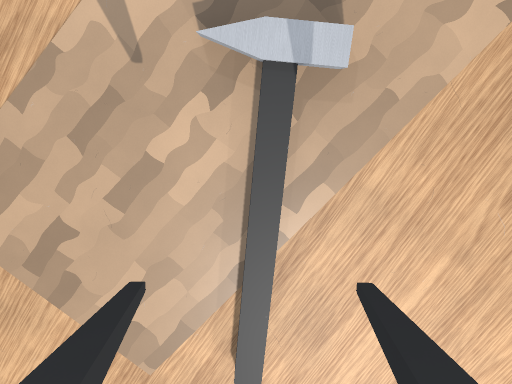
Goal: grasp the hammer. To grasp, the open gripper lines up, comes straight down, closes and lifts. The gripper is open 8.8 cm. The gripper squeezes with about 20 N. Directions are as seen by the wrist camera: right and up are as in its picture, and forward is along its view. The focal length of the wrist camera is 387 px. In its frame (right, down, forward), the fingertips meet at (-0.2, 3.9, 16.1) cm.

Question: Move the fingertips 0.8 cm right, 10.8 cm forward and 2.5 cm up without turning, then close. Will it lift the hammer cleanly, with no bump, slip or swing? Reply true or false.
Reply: false

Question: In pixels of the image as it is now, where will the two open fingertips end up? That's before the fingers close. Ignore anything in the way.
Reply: (201, 211) and (328, 212)

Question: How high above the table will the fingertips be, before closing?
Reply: 0.8 cm

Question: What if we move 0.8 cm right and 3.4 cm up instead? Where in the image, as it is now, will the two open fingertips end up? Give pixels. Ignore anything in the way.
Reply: (165, 203) and (376, 204)

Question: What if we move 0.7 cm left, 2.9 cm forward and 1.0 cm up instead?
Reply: (147, 251) and (327, 252)

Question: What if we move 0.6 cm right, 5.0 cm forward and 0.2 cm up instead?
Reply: (182, 260) and (343, 261)
